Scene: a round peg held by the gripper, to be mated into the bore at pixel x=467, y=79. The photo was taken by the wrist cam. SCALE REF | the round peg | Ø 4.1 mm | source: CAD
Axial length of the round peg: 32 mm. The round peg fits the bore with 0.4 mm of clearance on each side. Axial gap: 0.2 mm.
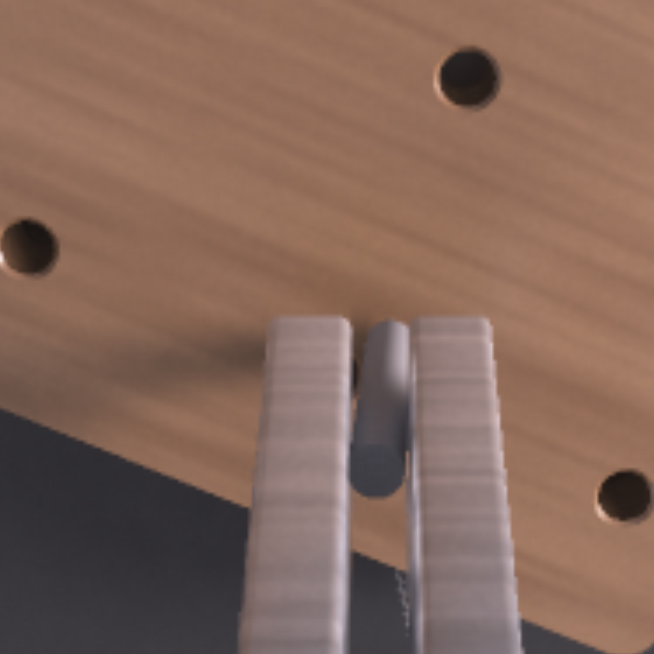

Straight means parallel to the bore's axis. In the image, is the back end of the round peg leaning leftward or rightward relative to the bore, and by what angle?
Leftward, 2°

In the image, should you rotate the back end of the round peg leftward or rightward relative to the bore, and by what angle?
Rightward, 2°

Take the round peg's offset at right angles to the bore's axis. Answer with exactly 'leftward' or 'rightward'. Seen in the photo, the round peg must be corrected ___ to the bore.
rightward

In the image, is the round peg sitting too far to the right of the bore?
No

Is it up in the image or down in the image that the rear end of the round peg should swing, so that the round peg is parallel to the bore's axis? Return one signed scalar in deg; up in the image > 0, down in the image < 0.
-2

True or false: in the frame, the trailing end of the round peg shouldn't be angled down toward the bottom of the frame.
False

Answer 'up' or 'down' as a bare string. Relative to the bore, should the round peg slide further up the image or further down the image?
up

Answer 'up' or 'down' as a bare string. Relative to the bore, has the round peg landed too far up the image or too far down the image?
down

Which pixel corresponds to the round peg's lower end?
[389, 342]

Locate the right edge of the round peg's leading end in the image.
[413, 342]

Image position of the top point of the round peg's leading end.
[389, 320]

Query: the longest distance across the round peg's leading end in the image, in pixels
46

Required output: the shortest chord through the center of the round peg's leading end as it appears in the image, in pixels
44

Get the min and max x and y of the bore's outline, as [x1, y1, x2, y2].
[439, 50, 496, 107]

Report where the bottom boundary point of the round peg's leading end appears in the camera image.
[389, 364]

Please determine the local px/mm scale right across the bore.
11.8

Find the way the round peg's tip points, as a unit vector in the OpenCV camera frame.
[0.04, -0.24, 0.97]

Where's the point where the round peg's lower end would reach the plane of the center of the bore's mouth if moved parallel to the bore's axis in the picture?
[389, 341]
